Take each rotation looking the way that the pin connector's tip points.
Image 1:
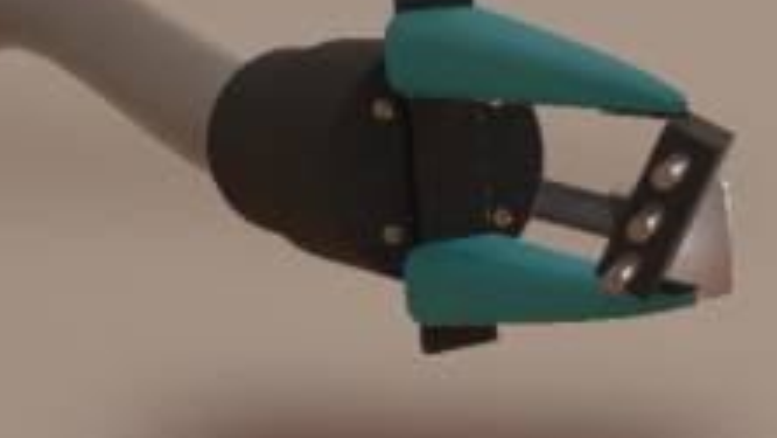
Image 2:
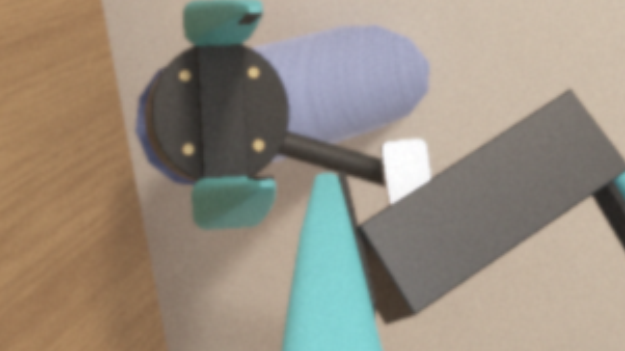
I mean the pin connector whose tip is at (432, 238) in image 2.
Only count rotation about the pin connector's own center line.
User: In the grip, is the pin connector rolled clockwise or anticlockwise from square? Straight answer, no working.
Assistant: Anticlockwise
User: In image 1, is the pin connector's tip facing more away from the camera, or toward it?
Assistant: Toward
